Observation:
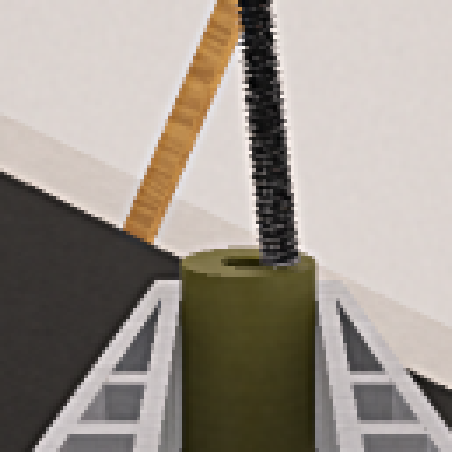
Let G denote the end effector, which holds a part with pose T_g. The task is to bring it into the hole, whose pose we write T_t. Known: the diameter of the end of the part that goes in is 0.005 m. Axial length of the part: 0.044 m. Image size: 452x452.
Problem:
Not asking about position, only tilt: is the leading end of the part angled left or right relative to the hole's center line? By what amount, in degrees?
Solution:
6° right
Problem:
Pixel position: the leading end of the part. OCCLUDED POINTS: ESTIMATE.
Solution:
(280, 263)
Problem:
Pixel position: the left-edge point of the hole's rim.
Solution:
(223, 261)
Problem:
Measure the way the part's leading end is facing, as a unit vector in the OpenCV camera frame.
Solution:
[0.10, 0.98, 0.15]
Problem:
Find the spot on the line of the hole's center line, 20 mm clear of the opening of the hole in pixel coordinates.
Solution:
(248, 95)
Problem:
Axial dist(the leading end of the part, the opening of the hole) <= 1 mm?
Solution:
Yes
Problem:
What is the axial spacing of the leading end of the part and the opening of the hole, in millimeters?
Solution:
0.4
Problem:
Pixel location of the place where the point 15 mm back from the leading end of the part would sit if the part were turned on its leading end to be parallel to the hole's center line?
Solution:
(281, 137)
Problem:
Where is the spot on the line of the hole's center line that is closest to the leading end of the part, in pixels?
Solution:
(248, 258)
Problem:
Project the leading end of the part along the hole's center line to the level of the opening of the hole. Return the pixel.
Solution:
(280, 266)
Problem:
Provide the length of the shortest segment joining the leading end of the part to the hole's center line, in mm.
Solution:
4.7
